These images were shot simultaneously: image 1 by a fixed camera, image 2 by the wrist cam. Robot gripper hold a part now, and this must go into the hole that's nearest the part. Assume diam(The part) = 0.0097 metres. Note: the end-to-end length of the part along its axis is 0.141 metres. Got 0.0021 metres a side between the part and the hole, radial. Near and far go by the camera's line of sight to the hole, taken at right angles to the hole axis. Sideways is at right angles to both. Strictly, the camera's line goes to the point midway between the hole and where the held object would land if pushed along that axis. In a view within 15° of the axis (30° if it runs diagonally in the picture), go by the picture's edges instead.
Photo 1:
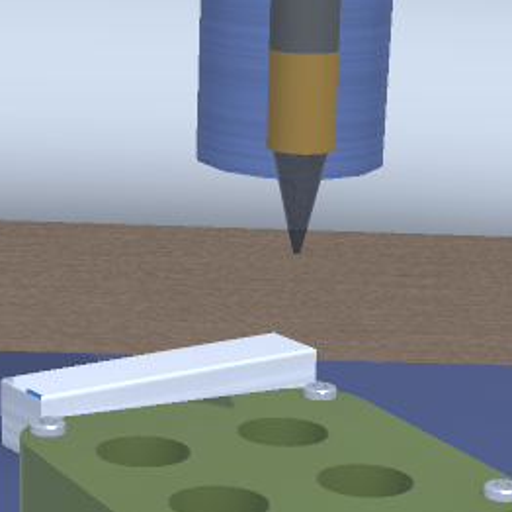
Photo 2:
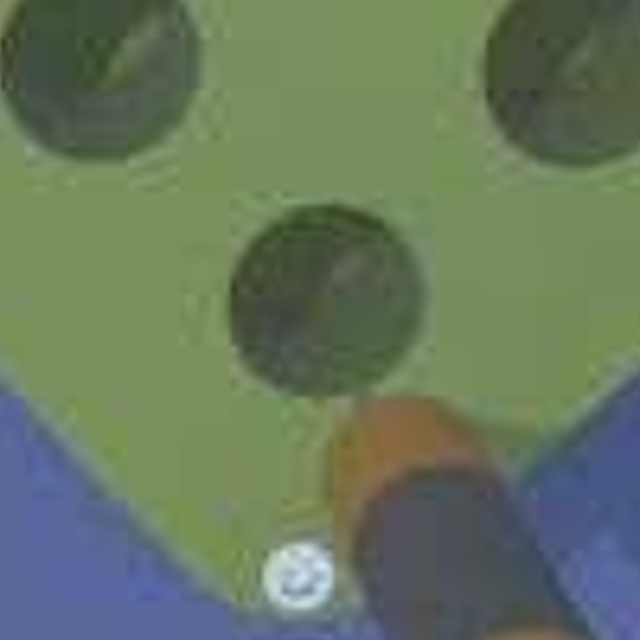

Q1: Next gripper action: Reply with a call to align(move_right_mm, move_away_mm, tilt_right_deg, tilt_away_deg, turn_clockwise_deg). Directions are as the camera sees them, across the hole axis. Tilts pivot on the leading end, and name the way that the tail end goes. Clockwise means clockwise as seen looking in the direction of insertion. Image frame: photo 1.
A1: align(-0.8, 1.5, 1, 0, 0)
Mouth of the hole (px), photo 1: [282, 431]
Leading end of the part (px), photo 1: [296, 253]
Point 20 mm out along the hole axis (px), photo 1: [288, 301]
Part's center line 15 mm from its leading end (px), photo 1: [300, 148]
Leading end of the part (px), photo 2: [363, 400]
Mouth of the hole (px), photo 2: [325, 302]
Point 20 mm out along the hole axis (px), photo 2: [364, 385]
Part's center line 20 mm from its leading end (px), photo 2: [413, 498]
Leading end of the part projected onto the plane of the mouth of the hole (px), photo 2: [310, 284]
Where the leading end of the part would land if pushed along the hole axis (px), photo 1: [288, 435]

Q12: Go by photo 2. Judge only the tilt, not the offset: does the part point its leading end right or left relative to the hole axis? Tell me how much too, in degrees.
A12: 1 degree left
